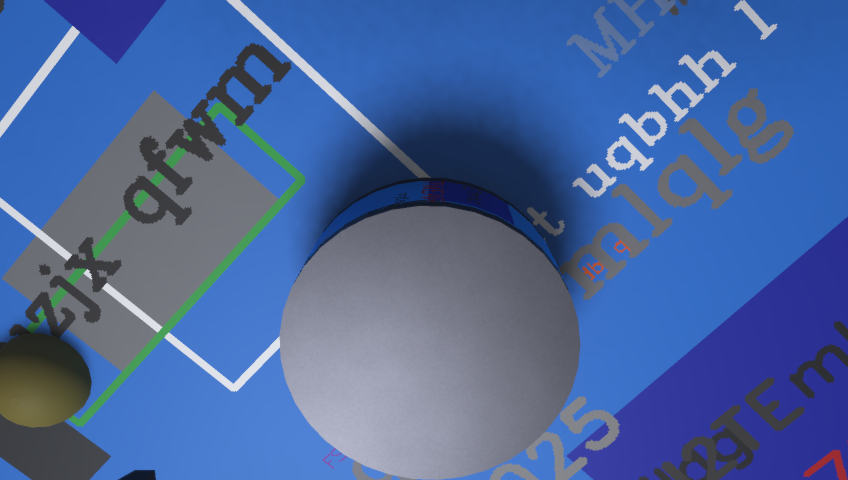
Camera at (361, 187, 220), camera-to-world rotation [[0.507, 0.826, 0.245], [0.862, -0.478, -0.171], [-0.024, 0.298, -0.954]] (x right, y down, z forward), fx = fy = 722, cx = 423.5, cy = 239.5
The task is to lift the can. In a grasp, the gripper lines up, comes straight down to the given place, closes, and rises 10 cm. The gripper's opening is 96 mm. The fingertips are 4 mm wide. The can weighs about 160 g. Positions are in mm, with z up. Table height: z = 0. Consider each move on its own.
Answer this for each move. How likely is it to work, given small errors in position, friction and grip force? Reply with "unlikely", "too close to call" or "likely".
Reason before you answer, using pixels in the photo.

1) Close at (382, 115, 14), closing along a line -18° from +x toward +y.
Open fingertips: (221, 43) and (309, 351)
Their height above the table: 14 mm
Way in: a finger hits the can at (294, 394).
Answer: unlikely

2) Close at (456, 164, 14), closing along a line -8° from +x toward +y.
Open fingertips: (475, 189) and (579, 454)
Their height above the table: 14 mm
Way in: a finger hits the can at (469, 211).
Answer: unlikely
